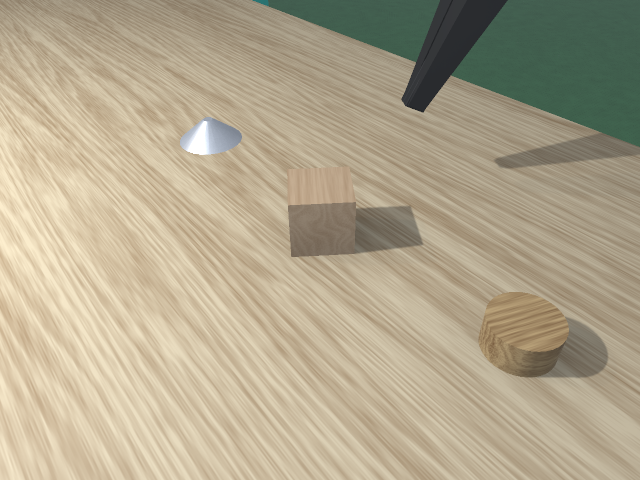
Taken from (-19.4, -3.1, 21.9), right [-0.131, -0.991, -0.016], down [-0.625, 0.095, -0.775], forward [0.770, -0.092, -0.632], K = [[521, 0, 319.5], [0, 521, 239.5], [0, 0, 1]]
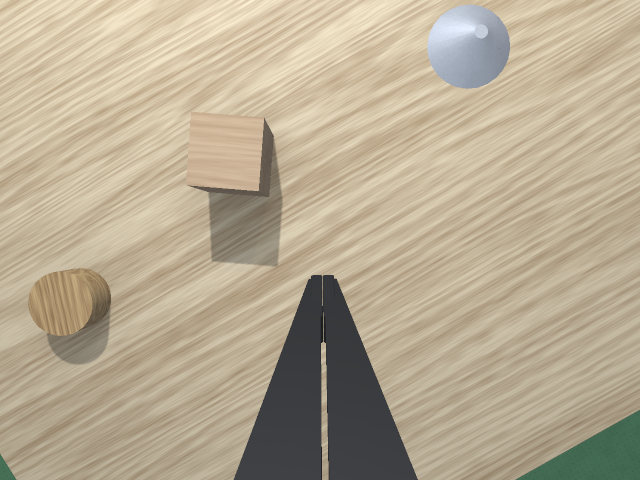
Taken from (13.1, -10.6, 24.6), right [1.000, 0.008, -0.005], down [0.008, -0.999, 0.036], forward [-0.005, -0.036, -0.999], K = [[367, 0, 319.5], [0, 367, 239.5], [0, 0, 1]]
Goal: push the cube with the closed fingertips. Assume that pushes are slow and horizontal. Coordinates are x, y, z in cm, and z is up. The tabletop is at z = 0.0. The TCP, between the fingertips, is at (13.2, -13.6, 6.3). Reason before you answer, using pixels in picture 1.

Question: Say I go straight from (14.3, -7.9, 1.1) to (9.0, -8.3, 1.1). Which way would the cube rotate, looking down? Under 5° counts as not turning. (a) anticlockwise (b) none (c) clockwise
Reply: Center of mass: (320, 211)
Path: (328, 168) to (344, 208)
Looking along the push, its line passes 1.9 cm left of the center of mass.
Pushing on the left turns it clockwise.
Answer: c
